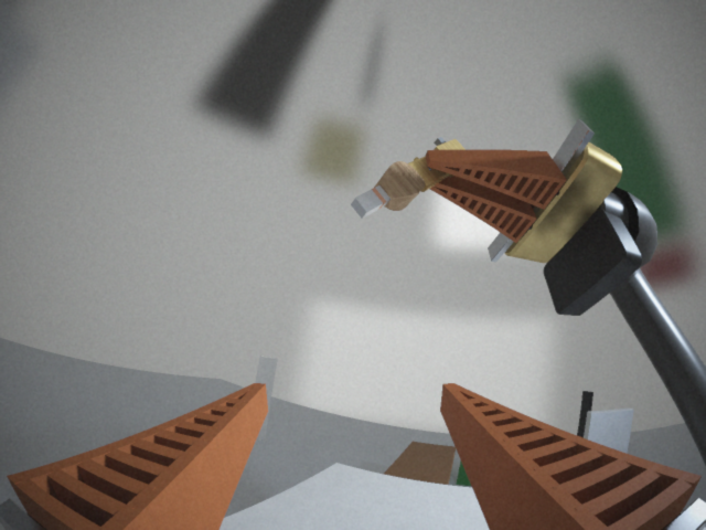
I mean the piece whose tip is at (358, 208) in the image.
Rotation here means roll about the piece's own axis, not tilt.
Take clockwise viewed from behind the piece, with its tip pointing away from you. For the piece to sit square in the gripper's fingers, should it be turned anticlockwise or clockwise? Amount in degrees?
15 degrees clockwise

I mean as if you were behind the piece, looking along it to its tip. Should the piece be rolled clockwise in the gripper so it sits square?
Yes

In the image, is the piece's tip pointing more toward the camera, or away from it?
Toward

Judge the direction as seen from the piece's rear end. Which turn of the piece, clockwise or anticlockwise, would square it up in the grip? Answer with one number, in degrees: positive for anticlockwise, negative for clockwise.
-15
